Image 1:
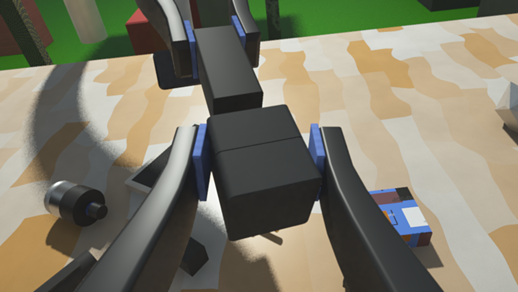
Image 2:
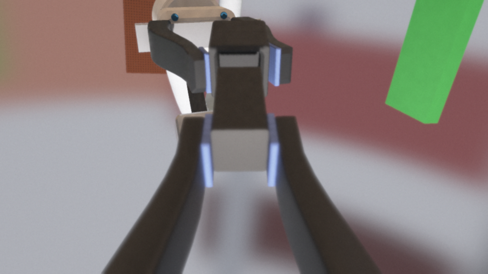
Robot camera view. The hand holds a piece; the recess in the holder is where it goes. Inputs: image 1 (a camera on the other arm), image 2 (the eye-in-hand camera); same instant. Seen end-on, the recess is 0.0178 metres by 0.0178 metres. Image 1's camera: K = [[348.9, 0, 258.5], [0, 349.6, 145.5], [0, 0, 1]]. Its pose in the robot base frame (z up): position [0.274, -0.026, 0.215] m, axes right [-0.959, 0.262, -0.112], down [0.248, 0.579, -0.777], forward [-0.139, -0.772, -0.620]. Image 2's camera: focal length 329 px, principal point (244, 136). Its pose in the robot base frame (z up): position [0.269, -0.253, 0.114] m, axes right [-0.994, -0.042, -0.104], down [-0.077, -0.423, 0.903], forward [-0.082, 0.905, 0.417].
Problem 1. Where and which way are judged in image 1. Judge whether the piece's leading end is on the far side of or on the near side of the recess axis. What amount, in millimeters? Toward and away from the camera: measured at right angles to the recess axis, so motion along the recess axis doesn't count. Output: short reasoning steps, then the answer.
Image 1: tip at (238, 113), recess at (246, 136)
Image 2: tip at (239, 86), recess at (239, 73)
Let g be the gap along the axis, d the offset away from image 1's camera, and s the offset to the right in image 1
s ≈ 0.0 mm
In image 1 it looks 8.4 mm out along the axis: 0.78 g - 0.63 d = 8.4
In image 2 it looks 5.1 mm out along the axis: 0.47 g - 0.85 d + 0.22 s = 5.1
Solving: g = 10.7 mm, d = -0.1 mm
Final answer: 0.1 mm to the near side

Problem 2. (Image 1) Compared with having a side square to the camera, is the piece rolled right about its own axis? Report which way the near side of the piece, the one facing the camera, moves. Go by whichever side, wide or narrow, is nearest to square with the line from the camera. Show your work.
Across its tip, its midline runs from (213, 117) to (262, 109)
Square to the camera, that would run from (214, 121) to (261, 105)
So it's rolled about 14° right
Final answer: Yes

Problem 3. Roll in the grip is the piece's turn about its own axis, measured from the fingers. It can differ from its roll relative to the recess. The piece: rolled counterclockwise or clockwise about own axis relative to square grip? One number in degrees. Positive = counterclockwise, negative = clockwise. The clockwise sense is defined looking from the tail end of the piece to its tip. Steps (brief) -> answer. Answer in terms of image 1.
Across its tip, its midline runs from (213, 117) to (262, 109)
Square in the fingers, that would run from (213, 117) to (262, 109)
So it's rolled about 0°
Final answer: 0

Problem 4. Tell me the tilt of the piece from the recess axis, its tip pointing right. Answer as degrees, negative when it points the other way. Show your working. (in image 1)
Tip at (238, 113)
30 mm back along its center line: (219, 59)
If it were straight, that would be at (219, 59)
The difference has a component of 0.0 px right
At about 2.56 px/mm, that's 0.0 / 2.56 = 0.0 mm
Its tail end leans asin(0.0 / 30) = 0° that way
Final answer: 0
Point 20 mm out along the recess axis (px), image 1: (231, 95)
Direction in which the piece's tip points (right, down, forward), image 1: [0.28, 0.75, -0.60]
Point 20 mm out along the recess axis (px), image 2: (239, 98)
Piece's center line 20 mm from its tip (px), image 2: (239, 115)
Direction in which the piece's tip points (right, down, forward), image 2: [-0.02, -0.63, 0.78]
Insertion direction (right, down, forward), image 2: [-0.02, -0.63, 0.78]
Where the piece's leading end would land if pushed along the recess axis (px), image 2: (239, 73)
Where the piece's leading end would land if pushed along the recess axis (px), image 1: (246, 136)
